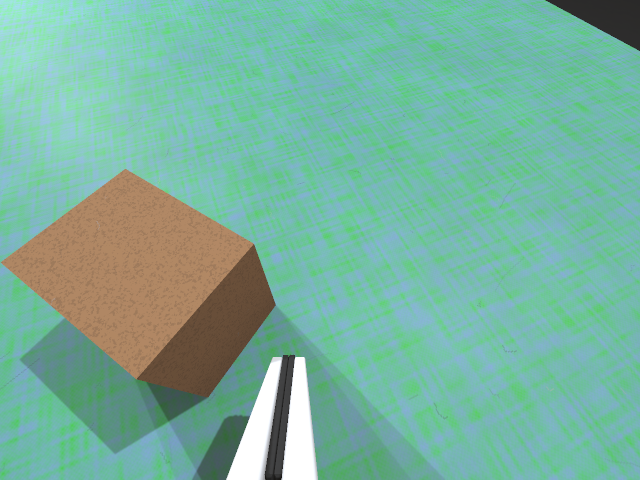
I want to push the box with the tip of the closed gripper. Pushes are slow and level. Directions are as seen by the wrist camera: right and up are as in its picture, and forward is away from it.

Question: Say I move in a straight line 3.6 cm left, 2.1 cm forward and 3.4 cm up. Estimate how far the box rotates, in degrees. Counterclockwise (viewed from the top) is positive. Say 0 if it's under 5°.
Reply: 19

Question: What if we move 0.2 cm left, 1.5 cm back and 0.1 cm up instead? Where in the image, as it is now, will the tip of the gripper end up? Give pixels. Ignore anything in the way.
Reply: [279, 390]

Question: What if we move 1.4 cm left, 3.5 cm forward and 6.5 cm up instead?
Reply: [267, 194]

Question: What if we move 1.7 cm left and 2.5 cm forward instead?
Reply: [256, 344]
